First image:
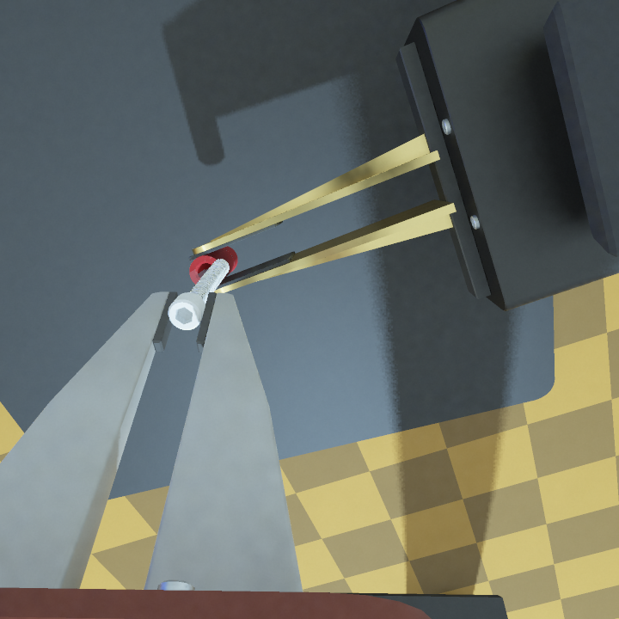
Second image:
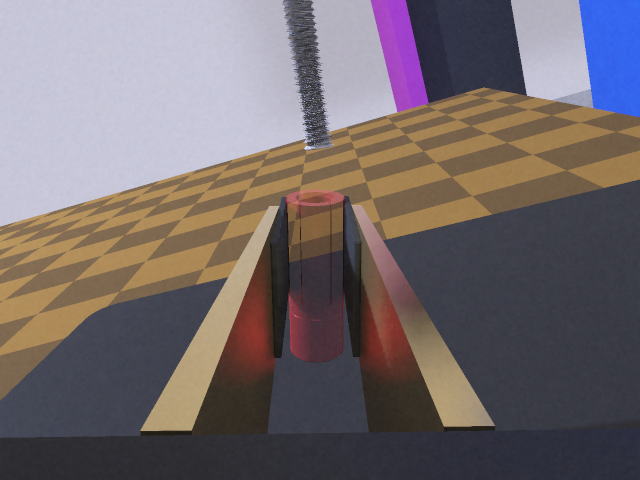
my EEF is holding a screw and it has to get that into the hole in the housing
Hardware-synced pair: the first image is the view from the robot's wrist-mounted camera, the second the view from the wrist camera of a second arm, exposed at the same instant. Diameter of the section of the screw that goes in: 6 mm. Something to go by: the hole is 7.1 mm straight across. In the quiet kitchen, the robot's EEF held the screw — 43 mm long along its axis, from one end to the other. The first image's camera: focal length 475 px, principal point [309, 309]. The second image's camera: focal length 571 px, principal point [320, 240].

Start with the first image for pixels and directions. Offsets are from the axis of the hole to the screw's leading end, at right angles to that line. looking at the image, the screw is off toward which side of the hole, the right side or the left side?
the right side

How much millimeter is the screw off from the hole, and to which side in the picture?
8.5 mm to the right

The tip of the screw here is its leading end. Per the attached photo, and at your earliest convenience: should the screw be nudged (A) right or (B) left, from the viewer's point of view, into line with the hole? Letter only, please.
B

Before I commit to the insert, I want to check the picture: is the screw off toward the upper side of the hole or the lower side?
It's off toward the upper side in the picture.

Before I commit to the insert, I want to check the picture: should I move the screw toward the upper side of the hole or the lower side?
Move it toward the lower side in the picture.

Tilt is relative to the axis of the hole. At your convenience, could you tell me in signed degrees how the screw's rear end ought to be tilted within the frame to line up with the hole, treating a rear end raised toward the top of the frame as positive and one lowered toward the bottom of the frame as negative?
+10.0°

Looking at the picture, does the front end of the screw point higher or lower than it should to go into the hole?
higher

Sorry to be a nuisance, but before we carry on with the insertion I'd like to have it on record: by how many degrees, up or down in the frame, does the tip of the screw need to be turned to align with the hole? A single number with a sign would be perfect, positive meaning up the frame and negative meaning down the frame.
-10.0°

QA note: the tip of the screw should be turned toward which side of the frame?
Left

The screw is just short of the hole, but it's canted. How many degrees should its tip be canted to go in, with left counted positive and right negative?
+3.8°

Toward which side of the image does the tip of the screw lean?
Right
